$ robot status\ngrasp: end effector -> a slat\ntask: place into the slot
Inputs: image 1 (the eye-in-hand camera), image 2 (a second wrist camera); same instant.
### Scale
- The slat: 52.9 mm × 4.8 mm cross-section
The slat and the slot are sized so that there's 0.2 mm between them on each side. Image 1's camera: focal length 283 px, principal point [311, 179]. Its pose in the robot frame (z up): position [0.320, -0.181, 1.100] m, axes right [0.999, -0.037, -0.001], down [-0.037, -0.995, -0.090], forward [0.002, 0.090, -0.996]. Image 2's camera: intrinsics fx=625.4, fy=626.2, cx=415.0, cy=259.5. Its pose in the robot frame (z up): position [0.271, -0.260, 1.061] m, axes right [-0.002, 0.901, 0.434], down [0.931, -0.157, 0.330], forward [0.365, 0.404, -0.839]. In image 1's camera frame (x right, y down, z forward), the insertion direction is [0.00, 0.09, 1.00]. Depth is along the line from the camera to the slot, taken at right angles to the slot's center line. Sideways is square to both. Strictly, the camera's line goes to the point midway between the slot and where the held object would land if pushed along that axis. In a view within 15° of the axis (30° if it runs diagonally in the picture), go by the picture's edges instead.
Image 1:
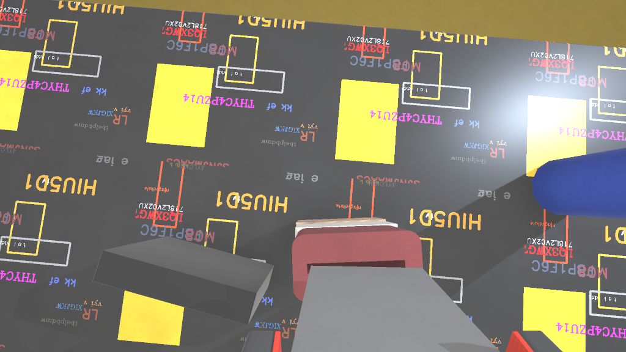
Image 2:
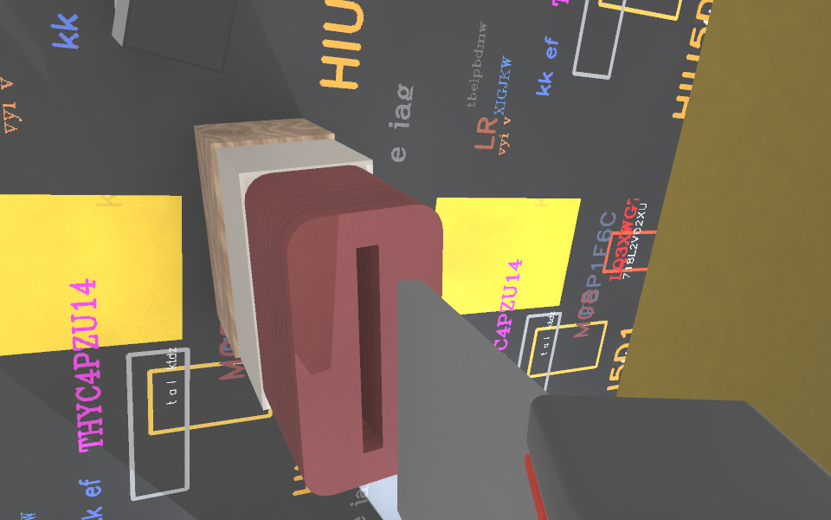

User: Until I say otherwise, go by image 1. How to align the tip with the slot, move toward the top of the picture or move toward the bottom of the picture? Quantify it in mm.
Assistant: Down, 1 mm
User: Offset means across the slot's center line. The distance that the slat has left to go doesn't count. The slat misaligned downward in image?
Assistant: No
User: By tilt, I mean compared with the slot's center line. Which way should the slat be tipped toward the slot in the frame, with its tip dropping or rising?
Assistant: dropping
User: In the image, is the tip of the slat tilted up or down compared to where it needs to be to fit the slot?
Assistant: up
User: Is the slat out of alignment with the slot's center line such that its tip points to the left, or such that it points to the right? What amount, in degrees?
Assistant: Right, 4°
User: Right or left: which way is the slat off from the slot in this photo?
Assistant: It's off to the right.
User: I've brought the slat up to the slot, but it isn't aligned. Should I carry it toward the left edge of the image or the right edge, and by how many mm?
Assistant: The left edge, 2 mm
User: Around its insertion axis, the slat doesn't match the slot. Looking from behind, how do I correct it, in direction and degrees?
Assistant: Counter-clockwise by 2°
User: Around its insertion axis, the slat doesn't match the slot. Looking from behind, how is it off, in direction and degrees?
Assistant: Clockwise by 2°
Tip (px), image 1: [365, 271]
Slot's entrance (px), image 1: [356, 266]
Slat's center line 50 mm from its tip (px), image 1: [384, 329]
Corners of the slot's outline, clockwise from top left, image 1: [306, 263], [405, 260], [405, 269], [307, 273]
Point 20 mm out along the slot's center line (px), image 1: [362, 276]
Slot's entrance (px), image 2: [370, 355]
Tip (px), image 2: [408, 400]
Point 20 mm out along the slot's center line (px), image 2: [407, 400]
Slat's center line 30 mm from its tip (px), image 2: [465, 486]
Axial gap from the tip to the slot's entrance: 17 mm
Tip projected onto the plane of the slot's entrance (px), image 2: [376, 361]
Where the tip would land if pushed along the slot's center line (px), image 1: [359, 264]
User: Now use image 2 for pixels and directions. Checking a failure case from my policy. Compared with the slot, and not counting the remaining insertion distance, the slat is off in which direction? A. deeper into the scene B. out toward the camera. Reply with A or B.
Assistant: A
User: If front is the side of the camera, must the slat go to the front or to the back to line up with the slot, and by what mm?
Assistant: To the front, 2 mm.
